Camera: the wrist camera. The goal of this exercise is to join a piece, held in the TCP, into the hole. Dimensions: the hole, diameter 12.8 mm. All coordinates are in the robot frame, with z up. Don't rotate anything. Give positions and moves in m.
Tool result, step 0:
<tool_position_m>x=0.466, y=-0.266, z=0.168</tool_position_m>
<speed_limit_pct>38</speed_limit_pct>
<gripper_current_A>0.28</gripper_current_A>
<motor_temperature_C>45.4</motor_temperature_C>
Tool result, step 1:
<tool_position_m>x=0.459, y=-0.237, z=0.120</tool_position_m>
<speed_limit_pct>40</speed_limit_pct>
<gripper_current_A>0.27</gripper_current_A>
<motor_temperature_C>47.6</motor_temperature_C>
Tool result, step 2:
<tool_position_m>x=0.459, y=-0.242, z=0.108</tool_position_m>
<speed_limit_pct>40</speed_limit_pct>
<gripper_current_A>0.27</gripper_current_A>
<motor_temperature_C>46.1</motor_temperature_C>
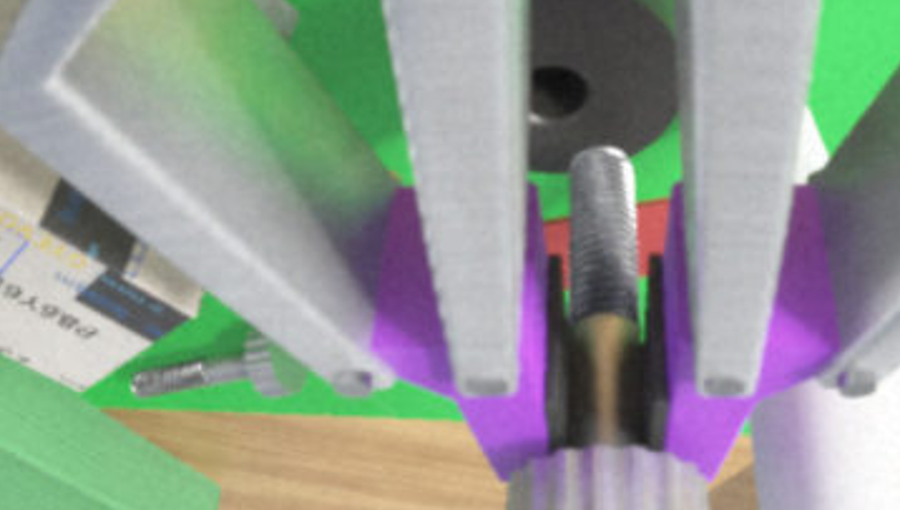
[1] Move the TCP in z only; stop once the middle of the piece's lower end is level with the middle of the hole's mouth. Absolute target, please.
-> x=0.459, y=-0.242, z=0.101

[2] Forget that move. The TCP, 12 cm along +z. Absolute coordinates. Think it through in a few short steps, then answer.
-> Now at x=0.459, y=-0.242, z=0.108
Move by x=0.000, y=0.000, z=0.120
x: 0.459 + 0.000 = 0.459
y: -0.242 + 0.000 = -0.242
z: 0.108 + 0.120 = 0.228
=> x=0.459, y=-0.242, z=0.228
